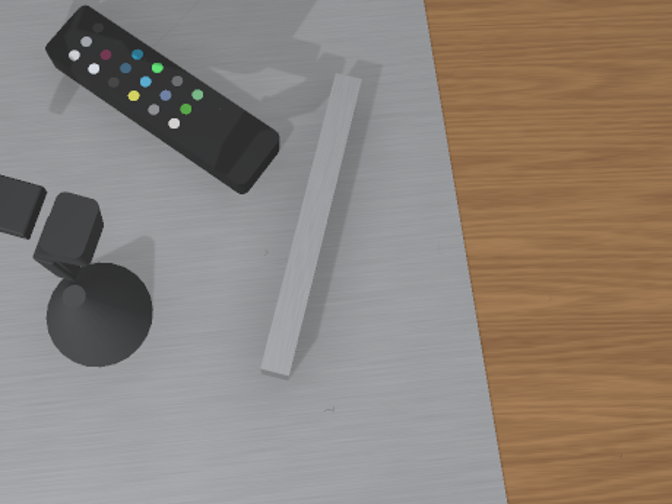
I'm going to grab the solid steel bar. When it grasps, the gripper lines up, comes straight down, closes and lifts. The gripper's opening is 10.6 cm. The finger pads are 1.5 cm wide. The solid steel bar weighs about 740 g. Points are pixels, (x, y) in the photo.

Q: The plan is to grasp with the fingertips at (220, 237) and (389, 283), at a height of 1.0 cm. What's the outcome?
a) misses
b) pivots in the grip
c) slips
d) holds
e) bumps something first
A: d
